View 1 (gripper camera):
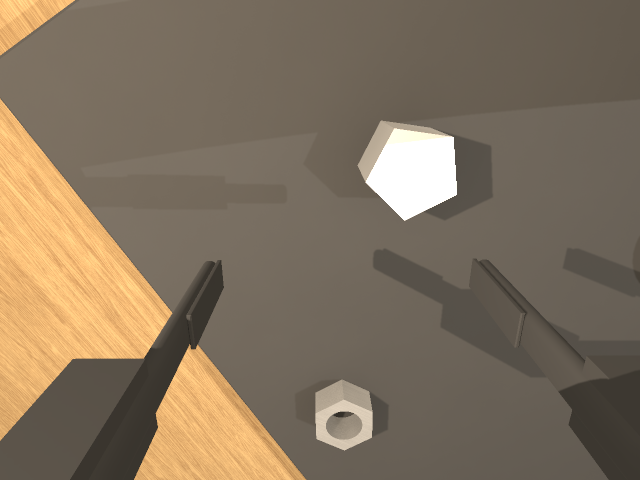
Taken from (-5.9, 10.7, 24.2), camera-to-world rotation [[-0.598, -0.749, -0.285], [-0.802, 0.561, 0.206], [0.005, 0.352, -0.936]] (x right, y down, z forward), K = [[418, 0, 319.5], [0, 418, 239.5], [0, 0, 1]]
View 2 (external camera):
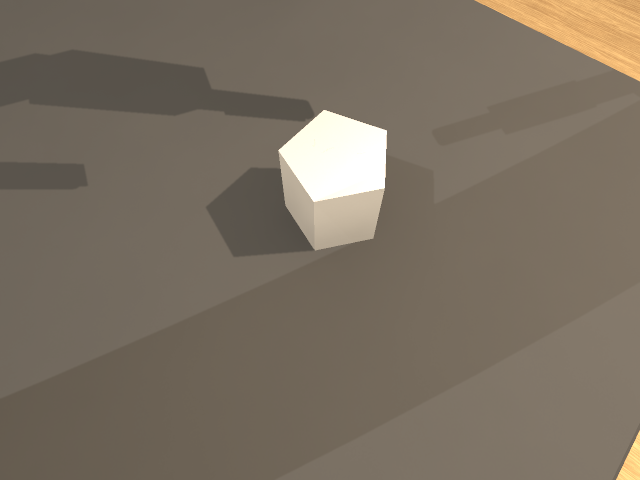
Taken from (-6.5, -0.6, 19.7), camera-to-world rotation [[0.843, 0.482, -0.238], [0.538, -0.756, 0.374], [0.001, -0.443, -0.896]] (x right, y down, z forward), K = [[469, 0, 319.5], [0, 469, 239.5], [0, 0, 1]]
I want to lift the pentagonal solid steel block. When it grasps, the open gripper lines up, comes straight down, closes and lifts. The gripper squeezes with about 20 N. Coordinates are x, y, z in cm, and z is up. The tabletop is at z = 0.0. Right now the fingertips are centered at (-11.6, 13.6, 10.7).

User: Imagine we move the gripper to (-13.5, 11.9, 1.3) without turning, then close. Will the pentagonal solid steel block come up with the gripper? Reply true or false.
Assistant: false
